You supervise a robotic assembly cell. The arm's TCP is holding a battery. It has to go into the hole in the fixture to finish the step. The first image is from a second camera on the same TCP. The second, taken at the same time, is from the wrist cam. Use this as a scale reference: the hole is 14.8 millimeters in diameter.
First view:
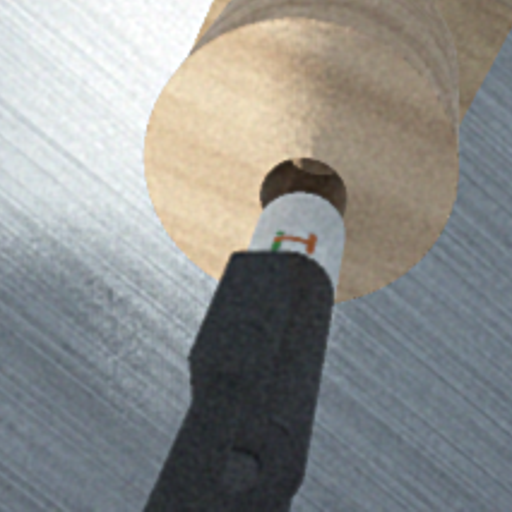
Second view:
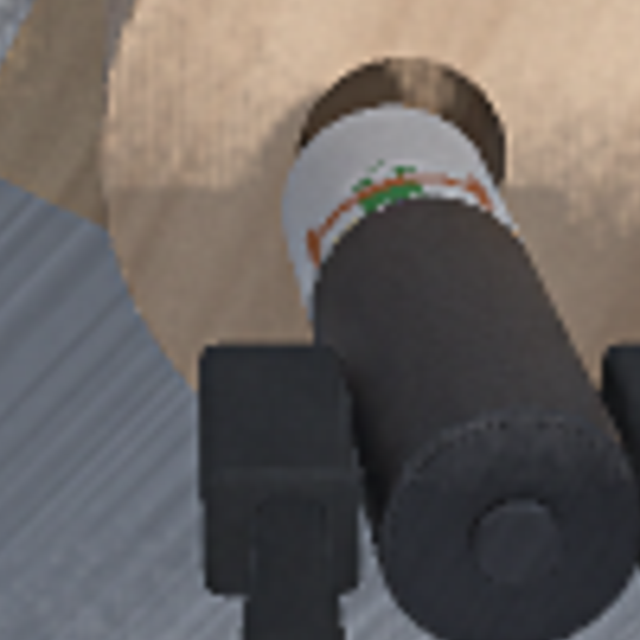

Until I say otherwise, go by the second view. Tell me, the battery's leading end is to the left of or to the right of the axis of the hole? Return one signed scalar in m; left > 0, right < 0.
0.0019
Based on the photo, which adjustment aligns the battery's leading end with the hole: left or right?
Right
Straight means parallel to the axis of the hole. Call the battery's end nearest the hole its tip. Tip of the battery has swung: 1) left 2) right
1
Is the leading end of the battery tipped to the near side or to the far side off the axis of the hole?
Near side
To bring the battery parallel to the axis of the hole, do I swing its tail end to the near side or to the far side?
Near side
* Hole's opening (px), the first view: (303, 197)
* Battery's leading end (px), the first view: (300, 232)
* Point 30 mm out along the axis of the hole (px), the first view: (268, 309)
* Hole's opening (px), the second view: (402, 159)
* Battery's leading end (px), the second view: (386, 205)
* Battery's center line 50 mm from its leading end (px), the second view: (514, 536)
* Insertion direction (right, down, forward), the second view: [0.00, -0.33, 0.94]
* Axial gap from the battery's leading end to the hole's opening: 0.0081 m
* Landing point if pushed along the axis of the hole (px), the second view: (377, 169)
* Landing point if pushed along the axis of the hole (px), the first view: (308, 206)
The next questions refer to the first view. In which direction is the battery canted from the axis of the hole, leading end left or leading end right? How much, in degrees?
Left, 1°
